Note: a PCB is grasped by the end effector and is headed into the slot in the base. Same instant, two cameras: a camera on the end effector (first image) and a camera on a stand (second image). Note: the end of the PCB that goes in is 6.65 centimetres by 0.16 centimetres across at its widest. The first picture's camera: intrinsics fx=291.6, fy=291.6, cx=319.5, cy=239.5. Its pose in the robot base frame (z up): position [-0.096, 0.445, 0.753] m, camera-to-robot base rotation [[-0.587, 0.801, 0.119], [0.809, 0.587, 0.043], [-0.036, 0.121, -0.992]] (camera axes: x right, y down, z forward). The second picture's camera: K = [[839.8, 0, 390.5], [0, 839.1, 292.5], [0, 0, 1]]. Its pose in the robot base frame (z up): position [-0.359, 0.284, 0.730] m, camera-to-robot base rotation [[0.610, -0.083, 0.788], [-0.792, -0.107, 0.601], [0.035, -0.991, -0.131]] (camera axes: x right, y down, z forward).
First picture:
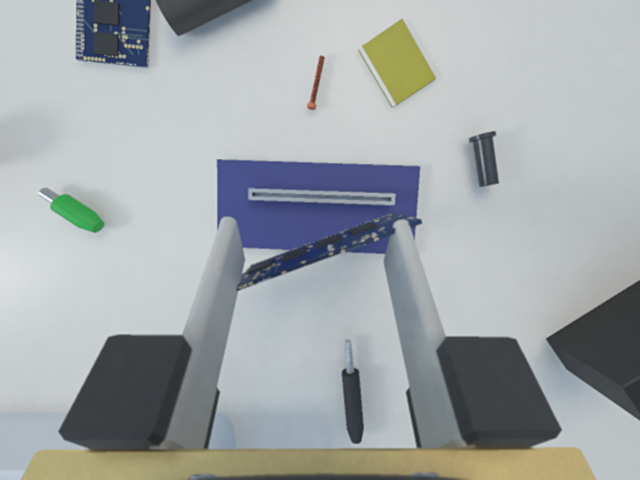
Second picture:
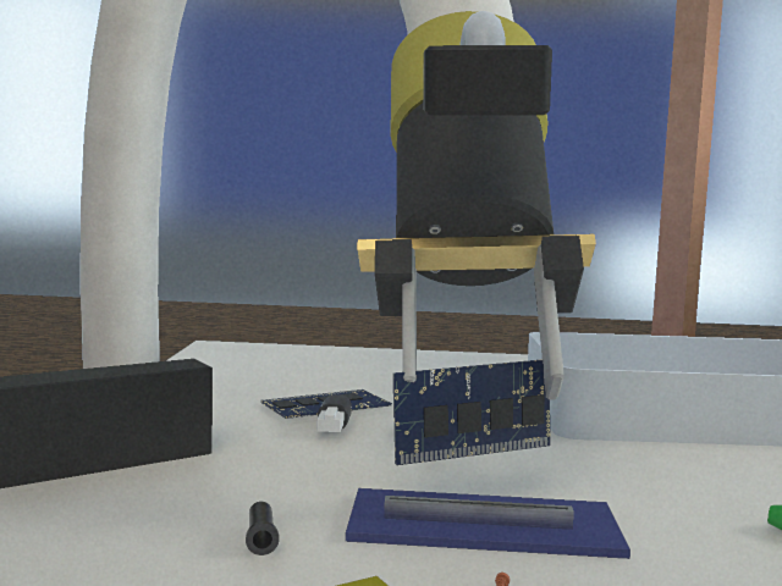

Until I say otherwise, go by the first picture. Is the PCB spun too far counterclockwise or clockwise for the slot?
Counterclockwise
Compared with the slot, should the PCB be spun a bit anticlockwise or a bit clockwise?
clockwise
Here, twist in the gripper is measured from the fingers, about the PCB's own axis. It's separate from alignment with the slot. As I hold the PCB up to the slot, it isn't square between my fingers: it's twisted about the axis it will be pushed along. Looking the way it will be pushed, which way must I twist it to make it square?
Clockwise
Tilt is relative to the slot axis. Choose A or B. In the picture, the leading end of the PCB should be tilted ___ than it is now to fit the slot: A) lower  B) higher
A
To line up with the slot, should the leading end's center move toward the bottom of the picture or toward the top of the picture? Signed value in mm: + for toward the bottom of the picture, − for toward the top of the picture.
-19.5
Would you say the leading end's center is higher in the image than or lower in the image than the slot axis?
lower
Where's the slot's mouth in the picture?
(321, 196)
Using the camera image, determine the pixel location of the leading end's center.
(321, 240)
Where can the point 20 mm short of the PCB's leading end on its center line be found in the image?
(322, 248)
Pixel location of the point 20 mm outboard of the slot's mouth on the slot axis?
(319, 195)
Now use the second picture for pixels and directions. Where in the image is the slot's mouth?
(478, 503)
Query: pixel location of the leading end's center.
(474, 455)
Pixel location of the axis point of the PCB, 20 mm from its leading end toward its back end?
(474, 405)
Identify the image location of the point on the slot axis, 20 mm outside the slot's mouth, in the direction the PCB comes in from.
(480, 451)
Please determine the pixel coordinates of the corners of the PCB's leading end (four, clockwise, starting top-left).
(397, 464), (545, 445), (547, 446), (399, 465)
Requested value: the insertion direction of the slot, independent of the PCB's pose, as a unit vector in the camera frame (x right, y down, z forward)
[-0.03, 0.99, 0.13]
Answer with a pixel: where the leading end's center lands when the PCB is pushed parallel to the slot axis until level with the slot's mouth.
(473, 484)
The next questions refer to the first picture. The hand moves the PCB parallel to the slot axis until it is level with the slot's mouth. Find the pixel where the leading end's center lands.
(322, 237)
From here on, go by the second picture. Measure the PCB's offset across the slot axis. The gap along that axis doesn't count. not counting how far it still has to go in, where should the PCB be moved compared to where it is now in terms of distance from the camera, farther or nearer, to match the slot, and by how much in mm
nearer, 19.4 mm
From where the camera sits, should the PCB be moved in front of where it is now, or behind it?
in front
